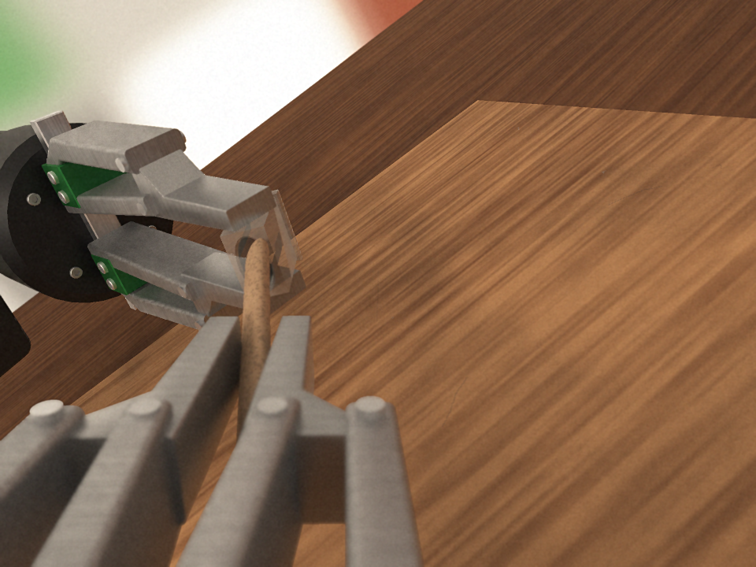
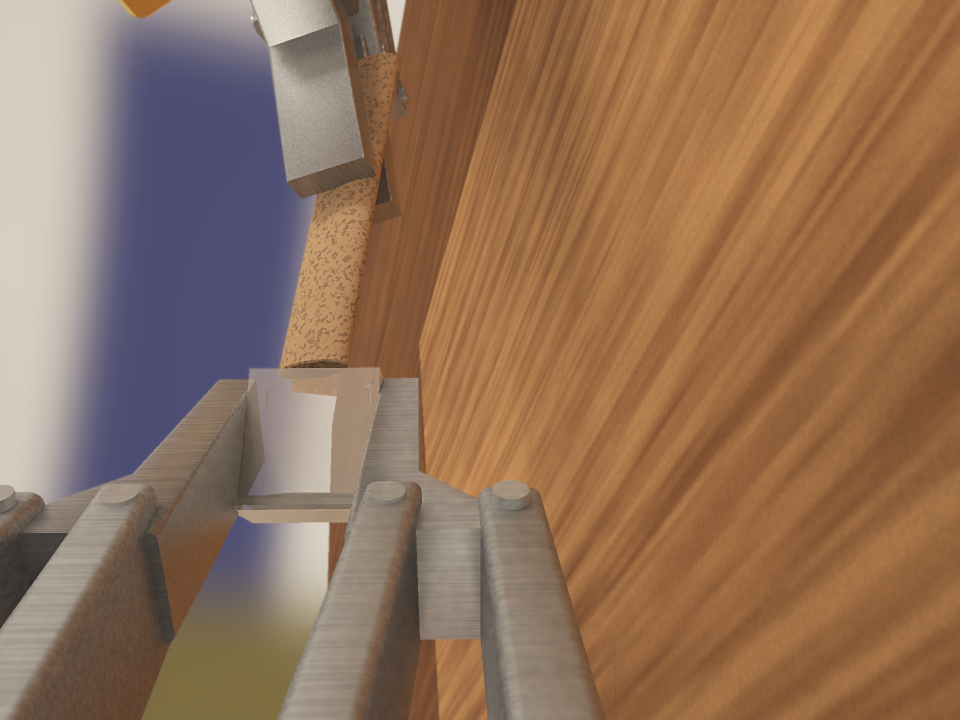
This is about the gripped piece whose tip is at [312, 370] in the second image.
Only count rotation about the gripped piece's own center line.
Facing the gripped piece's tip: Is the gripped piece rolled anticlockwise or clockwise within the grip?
Anticlockwise
